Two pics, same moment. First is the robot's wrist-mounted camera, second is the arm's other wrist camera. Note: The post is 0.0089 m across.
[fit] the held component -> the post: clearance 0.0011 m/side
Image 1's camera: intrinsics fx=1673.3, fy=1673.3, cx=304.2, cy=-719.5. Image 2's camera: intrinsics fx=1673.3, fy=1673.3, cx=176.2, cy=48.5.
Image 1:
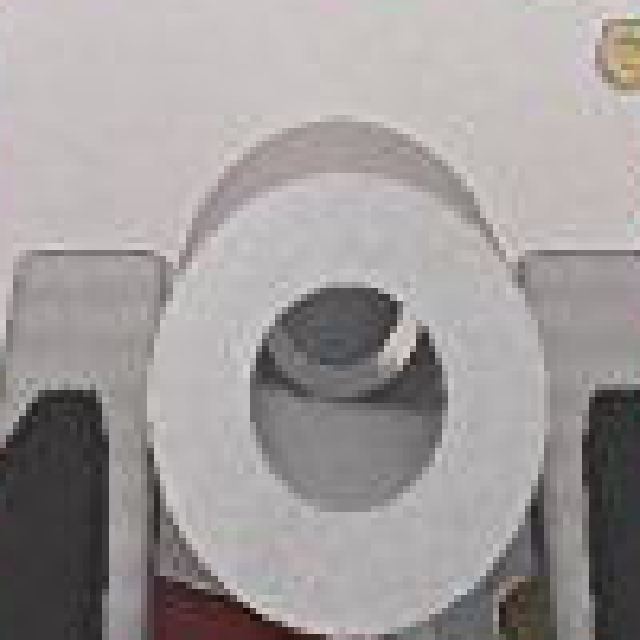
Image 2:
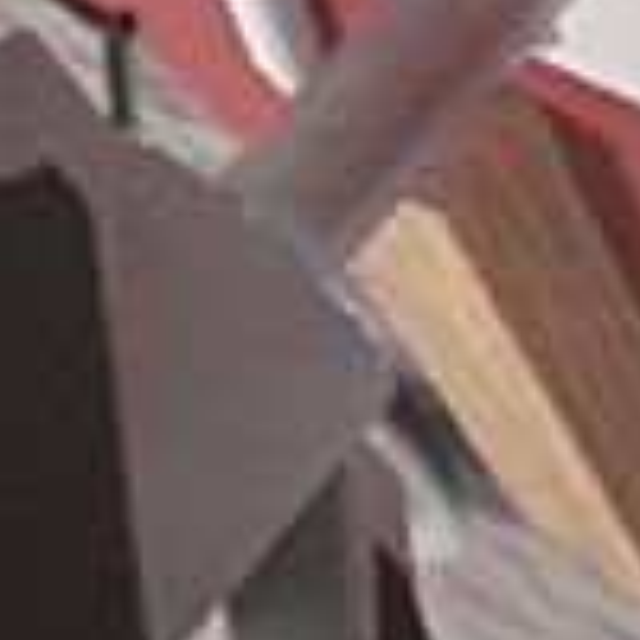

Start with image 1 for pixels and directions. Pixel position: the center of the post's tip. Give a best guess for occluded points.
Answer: [338, 292]
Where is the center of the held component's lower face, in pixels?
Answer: [340, 302]
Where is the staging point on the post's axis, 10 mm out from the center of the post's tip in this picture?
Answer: [341, 334]
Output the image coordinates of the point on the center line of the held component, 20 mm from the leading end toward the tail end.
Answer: [347, 395]
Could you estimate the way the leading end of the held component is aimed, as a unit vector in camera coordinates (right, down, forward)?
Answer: [0.00, 0.32, 0.95]
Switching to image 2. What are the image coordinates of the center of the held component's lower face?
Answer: [243, 262]
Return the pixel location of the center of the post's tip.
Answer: [276, 227]
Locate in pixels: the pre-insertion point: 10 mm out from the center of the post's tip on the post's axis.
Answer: [161, 358]
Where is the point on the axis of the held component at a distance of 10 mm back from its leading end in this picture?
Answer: [125, 394]
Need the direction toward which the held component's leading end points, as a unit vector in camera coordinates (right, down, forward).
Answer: [0.66, -0.70, 0.27]
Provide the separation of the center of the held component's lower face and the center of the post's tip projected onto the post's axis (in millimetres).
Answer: 2.8 mm
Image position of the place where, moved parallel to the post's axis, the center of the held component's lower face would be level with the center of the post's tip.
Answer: [275, 226]
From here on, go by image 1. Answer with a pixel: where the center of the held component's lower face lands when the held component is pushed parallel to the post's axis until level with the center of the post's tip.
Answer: [339, 291]
